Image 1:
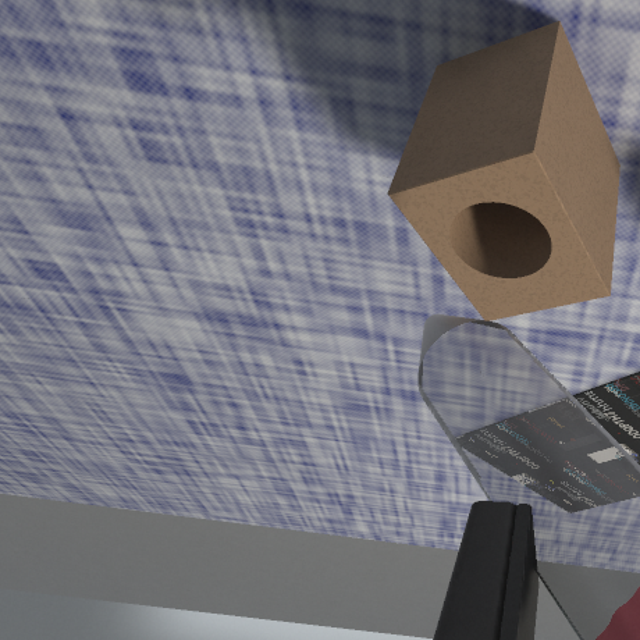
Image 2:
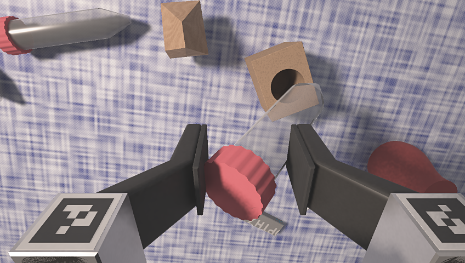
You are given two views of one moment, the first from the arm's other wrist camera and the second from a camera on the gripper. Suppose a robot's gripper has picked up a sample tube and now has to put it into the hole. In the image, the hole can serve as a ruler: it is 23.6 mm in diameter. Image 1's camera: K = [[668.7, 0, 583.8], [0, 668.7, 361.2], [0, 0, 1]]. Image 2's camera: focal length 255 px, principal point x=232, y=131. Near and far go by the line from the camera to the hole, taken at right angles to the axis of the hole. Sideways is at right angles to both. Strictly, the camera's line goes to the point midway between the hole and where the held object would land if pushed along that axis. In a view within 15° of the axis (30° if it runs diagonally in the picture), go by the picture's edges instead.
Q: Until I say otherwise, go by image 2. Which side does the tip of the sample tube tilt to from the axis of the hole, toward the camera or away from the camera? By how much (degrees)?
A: Away, 28 degrees
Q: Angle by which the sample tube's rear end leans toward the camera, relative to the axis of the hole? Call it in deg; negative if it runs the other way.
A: 28
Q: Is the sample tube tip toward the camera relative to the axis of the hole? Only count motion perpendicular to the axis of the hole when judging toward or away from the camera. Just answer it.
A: No
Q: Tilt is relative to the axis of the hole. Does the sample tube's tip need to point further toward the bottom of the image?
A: Yes
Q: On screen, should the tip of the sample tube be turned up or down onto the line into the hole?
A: down
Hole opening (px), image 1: x=500, y=242
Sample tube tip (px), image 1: x=435, y=325
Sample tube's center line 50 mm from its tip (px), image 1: x=547, y=465
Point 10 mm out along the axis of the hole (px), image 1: x=493, y=274
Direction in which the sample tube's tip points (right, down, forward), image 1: [-0.52, -0.49, 0.70]
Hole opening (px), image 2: x=287, y=86
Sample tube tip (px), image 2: x=315, y=87
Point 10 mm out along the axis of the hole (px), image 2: x=291, y=88
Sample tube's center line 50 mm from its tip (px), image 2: x=280, y=129
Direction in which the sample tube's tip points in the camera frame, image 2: [0.54, -0.51, 0.67]
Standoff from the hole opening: 23.2 mm
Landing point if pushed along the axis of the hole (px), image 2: x=303, y=82
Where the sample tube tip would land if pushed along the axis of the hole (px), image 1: x=456, y=249
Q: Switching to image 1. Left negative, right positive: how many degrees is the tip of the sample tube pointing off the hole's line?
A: -28°
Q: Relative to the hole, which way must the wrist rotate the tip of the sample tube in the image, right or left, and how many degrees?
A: Right, 28 degrees
